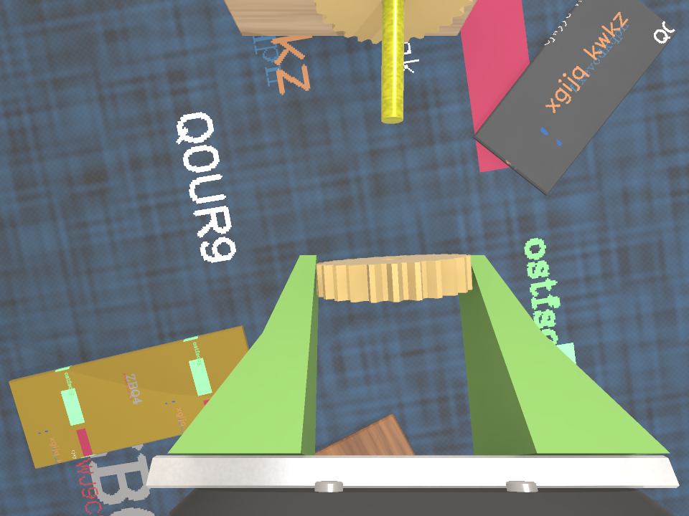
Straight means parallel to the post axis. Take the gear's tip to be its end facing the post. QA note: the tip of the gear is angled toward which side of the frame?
Left
